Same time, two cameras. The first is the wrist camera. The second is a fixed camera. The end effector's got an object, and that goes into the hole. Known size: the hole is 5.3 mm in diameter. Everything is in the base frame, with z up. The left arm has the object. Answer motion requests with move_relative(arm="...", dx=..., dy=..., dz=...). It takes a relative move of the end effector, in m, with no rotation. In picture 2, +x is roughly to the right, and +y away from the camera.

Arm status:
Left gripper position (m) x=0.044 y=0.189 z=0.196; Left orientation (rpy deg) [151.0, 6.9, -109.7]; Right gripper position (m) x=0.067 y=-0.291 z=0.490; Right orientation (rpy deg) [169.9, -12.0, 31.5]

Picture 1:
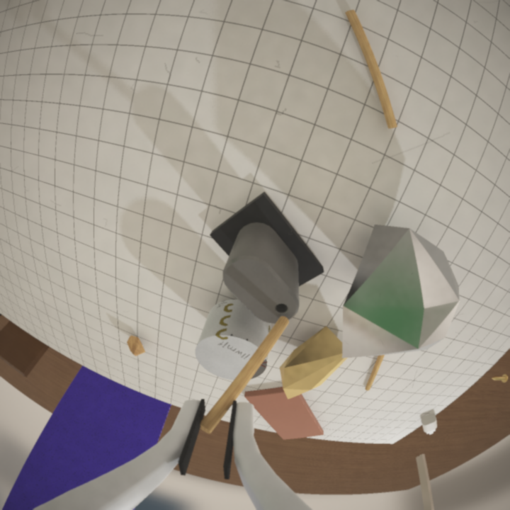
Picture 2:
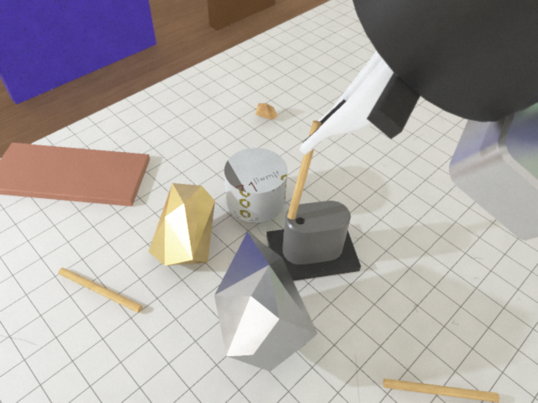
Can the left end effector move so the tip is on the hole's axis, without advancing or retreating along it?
move_relative(arm="left", dx=0.005, dy=0.000, dz=0.000)
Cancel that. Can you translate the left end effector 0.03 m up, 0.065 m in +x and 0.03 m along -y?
move_relative(arm="left", dx=0.065, dy=-0.030, dz=0.030)
